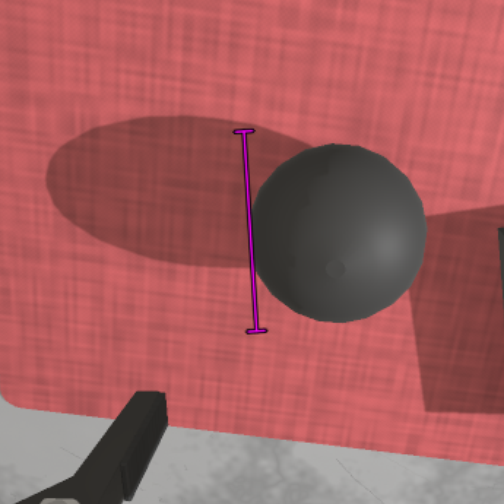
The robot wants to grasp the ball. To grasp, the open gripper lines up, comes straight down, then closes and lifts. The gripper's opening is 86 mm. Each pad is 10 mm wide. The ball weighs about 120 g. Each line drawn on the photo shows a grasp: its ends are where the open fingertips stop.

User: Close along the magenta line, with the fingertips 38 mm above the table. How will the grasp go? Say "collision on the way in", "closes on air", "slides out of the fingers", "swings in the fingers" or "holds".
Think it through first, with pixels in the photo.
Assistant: Open fingertips: (243, 131) and (256, 331)
Way in: clear.
The fingers overlap it by 17 mm from their tips.
They meet a corner or a slope.
That's too steep for friction to hold.
Answer: slides out of the fingers
